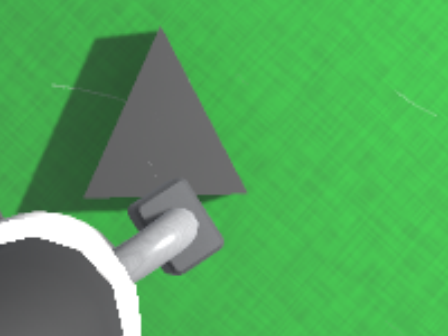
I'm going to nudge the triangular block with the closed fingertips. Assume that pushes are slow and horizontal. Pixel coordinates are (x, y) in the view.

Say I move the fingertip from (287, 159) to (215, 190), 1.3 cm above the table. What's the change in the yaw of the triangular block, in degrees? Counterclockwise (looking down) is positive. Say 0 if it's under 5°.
-24
